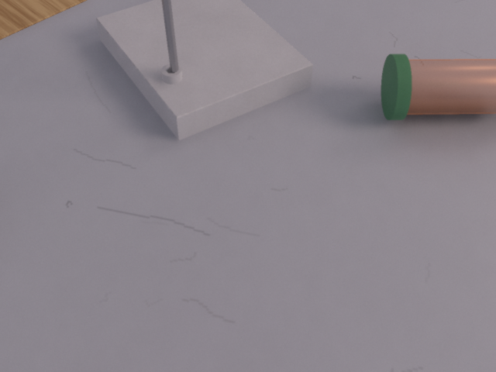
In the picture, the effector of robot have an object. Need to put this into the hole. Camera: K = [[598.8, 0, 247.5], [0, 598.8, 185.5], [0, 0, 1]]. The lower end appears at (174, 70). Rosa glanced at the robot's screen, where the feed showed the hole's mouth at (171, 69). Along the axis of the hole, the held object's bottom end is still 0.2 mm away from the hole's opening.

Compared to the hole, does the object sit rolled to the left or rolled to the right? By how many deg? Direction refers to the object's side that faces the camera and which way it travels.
Can't tell exactly from this view: somewhere between 18° left and 27° right. A closer look or another angle would help.
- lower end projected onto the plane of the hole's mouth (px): (174, 70)
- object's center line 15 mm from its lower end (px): (170, 36)
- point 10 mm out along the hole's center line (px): (169, 47)
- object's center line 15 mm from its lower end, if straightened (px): (171, 36)
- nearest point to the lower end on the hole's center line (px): (171, 69)
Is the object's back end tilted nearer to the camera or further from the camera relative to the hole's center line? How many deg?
0°
